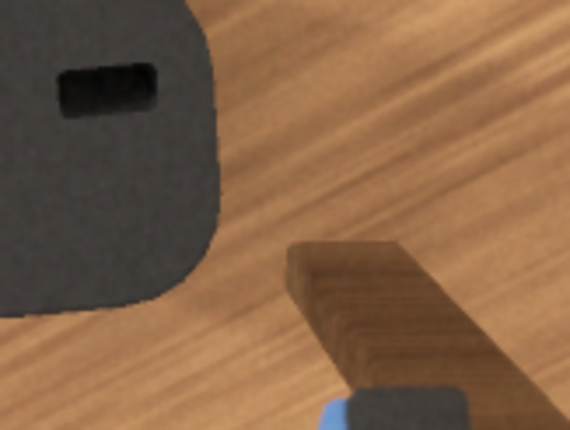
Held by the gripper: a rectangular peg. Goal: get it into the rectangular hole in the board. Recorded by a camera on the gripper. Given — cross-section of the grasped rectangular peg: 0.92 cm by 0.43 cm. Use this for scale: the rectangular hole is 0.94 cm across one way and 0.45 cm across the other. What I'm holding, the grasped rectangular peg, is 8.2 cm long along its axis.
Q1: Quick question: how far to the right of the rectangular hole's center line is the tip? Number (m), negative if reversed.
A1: 0.0178
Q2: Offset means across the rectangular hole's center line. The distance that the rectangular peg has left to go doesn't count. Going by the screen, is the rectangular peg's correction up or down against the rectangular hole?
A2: The correction is up on the screen.
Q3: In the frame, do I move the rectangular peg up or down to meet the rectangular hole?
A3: up
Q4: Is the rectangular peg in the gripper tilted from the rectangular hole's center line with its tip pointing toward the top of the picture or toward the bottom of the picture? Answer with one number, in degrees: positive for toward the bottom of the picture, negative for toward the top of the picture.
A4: 1.6
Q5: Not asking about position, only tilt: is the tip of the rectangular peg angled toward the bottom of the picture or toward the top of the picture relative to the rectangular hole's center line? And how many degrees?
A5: 1.6 deg down
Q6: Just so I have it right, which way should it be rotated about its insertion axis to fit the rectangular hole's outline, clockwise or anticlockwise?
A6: Anticlockwise
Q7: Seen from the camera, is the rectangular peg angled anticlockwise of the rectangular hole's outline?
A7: No
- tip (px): (342, 267)
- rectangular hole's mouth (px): (107, 90)
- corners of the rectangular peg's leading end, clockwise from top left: (286, 242), (401, 240), (398, 293), (285, 295)
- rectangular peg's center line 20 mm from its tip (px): (390, 328)
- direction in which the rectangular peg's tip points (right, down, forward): [-0.01, -0.34, 0.94]
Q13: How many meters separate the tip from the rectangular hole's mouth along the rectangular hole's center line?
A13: Hard to tell from nearly end-on: probably 0.0270 to 0.0470 m. A side view would help.
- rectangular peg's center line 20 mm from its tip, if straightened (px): (384, 335)
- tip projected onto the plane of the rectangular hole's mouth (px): (291, 184)
